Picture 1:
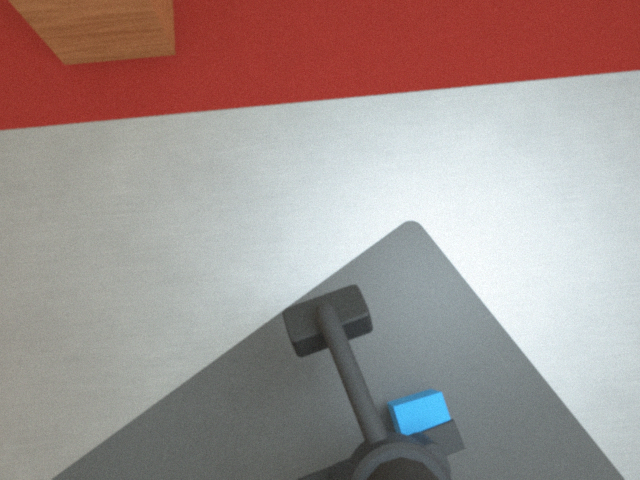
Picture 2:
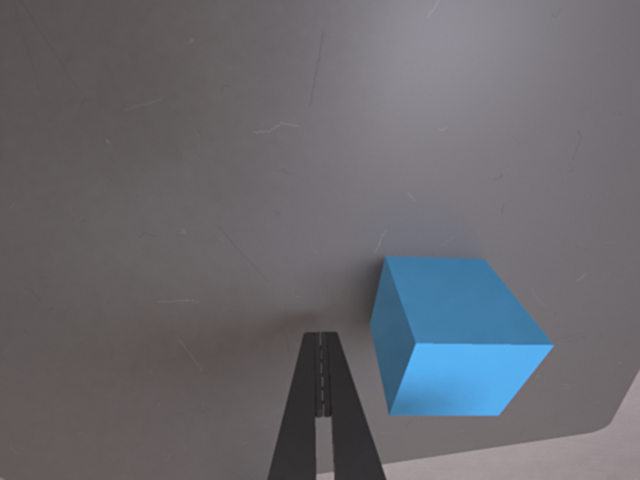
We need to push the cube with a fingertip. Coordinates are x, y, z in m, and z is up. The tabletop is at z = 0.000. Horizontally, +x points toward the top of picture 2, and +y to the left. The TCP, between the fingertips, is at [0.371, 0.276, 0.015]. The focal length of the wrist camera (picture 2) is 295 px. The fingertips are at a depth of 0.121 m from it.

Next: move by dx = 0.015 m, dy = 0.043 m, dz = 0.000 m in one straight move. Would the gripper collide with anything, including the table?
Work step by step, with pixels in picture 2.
Path of the gripper's tip: [320, 334] to [207, 311]
Height above the table: 0.015 m to 0.015 m
Nothing is in the way.
Answer: No
